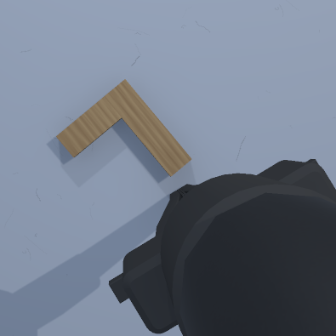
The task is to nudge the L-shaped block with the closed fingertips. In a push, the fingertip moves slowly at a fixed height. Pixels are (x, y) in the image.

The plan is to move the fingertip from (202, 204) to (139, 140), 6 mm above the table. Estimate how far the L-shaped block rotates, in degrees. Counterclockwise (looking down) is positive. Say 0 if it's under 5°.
0
